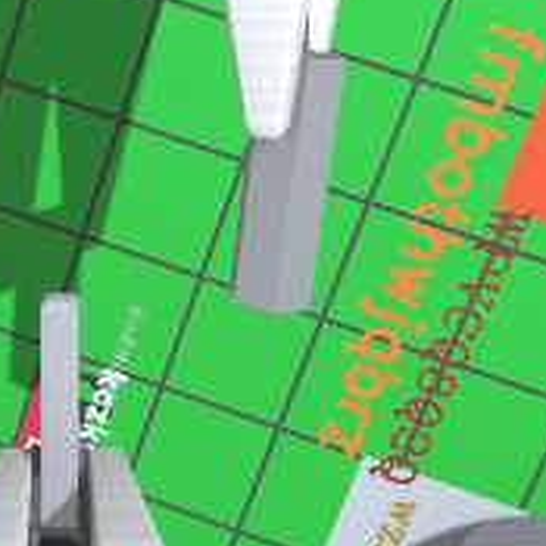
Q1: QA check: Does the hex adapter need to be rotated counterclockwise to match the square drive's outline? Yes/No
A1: Yes

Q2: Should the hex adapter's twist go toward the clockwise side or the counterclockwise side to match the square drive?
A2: counterclockwise

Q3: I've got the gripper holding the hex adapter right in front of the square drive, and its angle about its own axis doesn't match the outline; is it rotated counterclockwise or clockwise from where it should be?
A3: It's rotated 30° clockwise from where it should be.

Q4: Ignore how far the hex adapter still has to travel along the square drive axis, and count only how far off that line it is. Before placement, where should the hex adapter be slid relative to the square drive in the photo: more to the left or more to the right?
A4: It should be slid more to the left.

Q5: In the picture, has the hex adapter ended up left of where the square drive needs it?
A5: No

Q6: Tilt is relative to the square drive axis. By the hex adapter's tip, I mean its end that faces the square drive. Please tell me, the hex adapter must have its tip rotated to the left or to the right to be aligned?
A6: To the right.

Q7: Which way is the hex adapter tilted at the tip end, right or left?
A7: Left
